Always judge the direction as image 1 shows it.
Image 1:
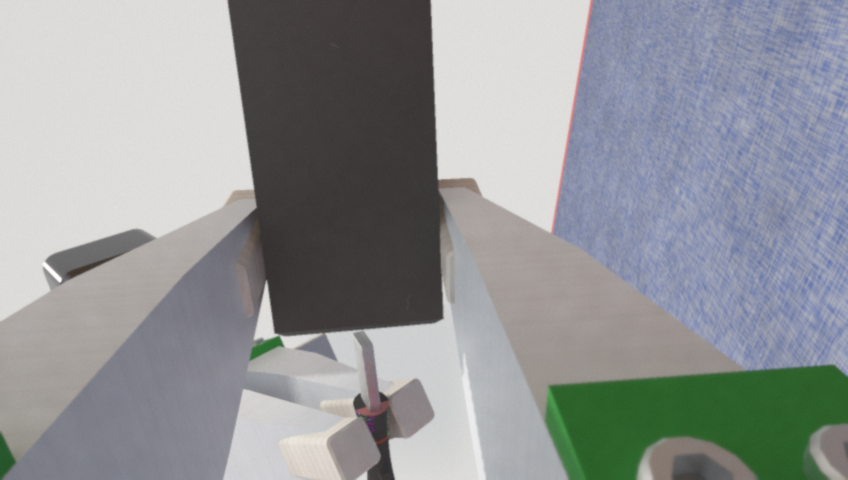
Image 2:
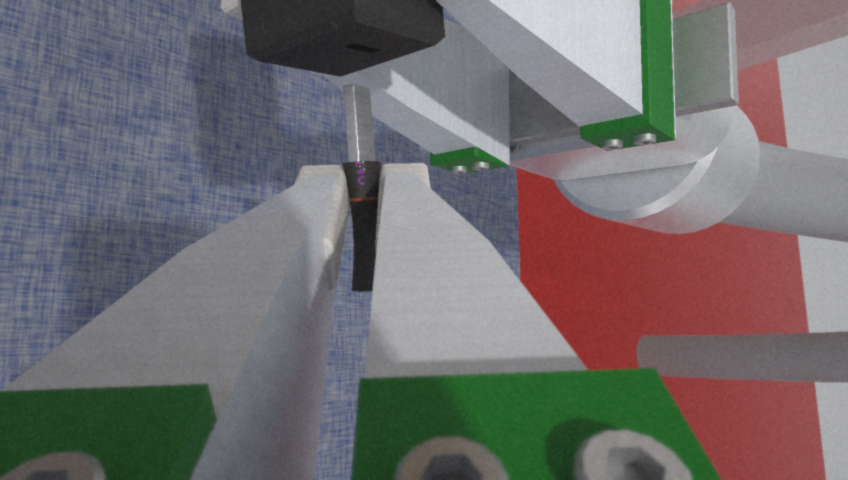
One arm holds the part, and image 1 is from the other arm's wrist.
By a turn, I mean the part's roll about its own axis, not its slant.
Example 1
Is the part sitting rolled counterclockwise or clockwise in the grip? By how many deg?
clockwise, 24°

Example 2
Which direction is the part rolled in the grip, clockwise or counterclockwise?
clockwise
